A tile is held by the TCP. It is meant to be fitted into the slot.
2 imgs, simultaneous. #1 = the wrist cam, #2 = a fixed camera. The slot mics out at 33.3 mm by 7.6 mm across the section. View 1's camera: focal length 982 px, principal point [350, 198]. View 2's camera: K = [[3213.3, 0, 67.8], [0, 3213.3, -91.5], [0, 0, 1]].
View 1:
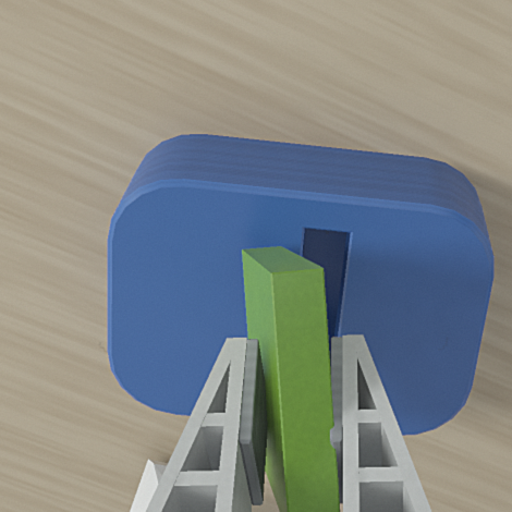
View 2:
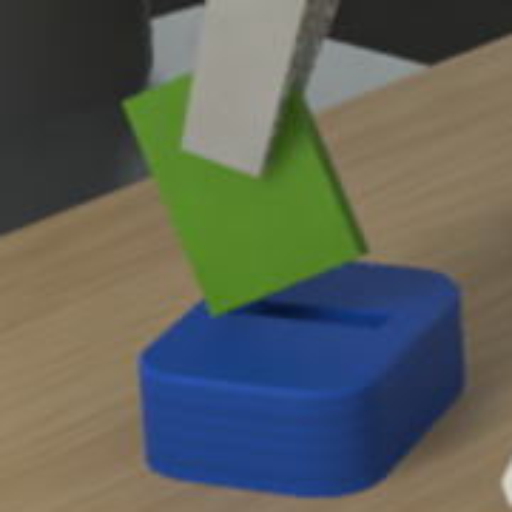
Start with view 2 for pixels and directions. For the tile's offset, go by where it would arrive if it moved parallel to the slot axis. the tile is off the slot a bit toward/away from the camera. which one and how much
toward, 7.5 mm
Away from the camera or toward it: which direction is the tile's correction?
Away from the camera.
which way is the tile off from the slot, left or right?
left
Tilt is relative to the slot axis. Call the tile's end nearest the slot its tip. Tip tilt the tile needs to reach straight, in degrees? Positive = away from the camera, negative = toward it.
+20°
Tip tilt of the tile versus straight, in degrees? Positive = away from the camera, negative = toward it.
-20°
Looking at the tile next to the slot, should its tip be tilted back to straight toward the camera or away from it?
Its tip should be tilted back away from the camera.
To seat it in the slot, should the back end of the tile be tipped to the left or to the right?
right
